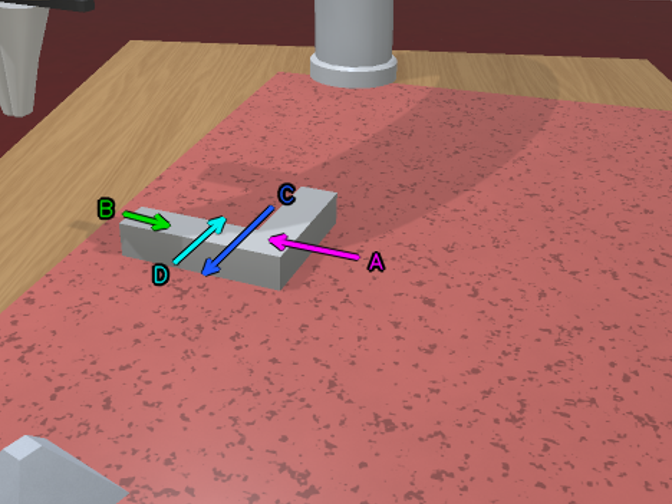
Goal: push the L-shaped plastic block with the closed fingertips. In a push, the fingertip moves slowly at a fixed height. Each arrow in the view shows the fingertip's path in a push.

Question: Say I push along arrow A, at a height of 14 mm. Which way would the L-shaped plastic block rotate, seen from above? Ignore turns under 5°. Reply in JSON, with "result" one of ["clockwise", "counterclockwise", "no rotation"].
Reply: {"result": "no rotation"}
